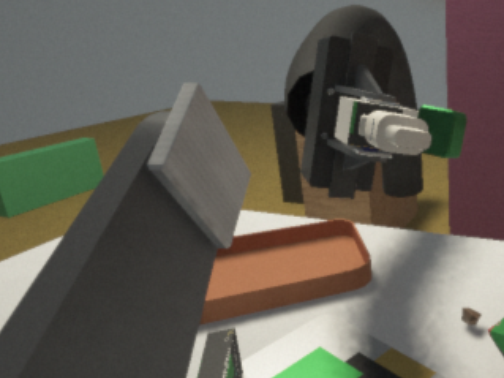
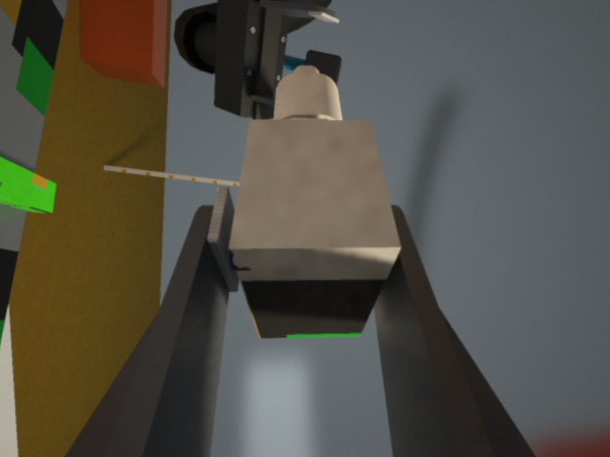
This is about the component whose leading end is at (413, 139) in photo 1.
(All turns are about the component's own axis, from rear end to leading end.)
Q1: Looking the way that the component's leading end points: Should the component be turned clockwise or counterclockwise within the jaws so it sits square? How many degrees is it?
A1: 0°

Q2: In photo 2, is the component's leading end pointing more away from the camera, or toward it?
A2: Away

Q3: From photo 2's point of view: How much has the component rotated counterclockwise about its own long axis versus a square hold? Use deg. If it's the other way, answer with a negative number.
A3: 0
